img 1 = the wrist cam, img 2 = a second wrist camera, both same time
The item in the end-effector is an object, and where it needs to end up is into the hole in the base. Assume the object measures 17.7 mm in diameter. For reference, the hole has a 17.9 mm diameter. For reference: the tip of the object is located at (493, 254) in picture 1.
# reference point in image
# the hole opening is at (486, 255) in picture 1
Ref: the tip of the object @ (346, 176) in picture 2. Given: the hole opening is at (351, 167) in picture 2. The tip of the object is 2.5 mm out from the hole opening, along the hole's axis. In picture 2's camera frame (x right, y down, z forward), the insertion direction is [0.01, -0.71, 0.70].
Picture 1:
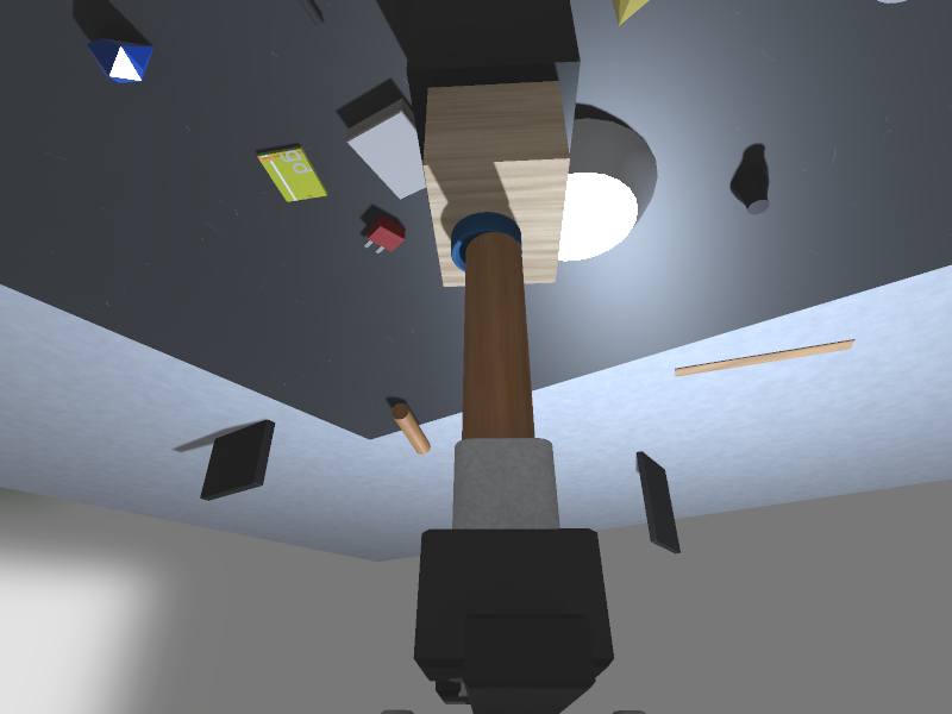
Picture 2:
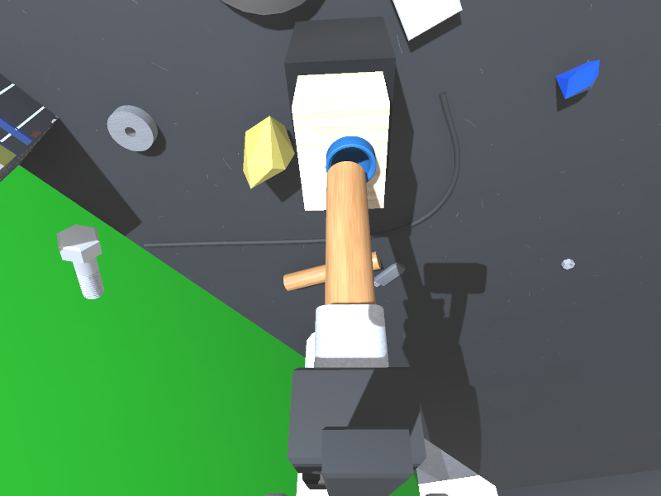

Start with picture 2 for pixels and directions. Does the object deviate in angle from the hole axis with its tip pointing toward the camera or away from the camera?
toward
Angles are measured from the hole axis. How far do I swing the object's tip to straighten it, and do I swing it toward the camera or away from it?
7°, away from the camera
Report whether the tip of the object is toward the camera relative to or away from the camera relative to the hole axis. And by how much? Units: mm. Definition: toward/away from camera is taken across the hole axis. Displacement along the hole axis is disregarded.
3.1 mm away
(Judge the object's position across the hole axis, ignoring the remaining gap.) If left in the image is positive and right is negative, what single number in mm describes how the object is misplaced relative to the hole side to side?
+2.4 mm
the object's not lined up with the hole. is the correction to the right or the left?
to the right
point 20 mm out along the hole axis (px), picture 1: (487, 305)
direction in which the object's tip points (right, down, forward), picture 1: [0.00, -0.79, 0.61]
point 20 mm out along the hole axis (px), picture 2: (352, 194)
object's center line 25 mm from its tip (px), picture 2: (347, 217)
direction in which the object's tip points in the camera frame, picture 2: [0.00, -0.79, 0.61]
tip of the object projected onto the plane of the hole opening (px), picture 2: (346, 173)
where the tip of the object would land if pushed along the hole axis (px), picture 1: (493, 248)
